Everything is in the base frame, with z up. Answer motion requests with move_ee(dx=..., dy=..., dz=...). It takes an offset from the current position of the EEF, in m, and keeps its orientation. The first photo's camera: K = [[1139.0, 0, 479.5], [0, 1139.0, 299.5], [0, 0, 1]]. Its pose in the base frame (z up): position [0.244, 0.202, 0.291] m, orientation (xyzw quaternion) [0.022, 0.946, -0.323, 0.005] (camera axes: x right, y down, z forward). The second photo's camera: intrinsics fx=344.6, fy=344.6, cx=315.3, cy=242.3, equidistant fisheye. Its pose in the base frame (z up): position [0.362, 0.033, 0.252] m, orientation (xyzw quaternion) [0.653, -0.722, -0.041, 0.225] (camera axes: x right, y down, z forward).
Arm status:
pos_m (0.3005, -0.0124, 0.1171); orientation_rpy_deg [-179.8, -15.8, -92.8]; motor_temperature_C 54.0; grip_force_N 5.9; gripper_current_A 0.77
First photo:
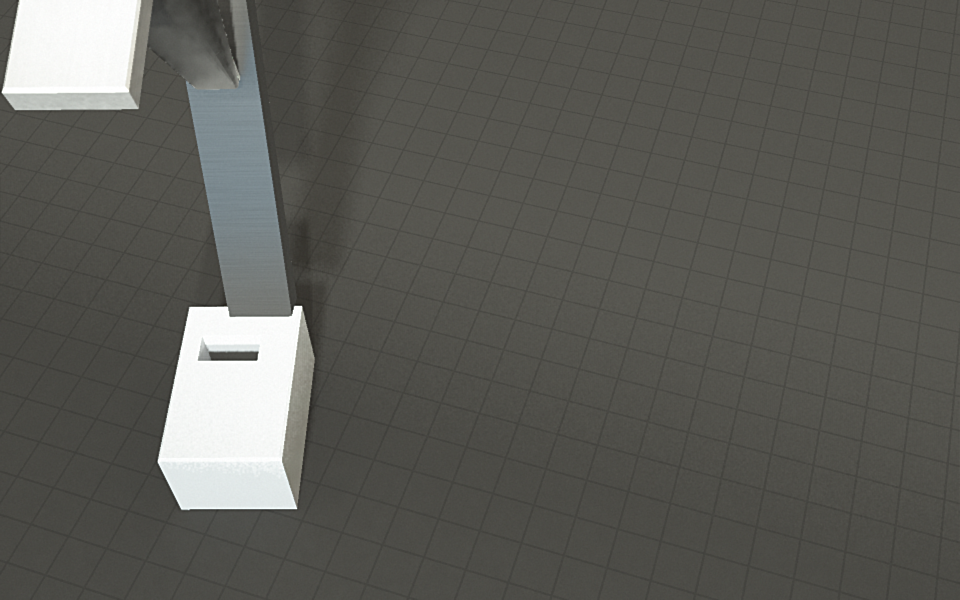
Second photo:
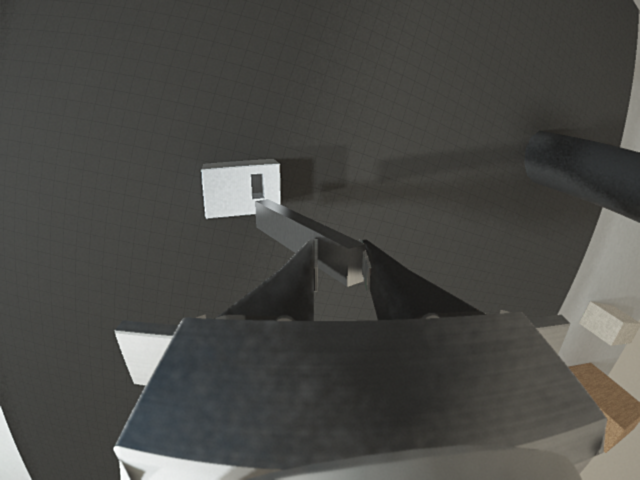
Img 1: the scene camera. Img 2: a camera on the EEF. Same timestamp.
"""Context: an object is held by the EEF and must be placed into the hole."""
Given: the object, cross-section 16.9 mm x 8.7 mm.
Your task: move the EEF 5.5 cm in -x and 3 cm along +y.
move_ee(dx=-0.0550, dy=0.0300, dz=0.0000)
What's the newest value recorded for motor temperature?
54.0 C
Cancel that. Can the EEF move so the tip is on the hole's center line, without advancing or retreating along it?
move_ee(dx=0.0130, dy=-0.0009, dz=0.0000)
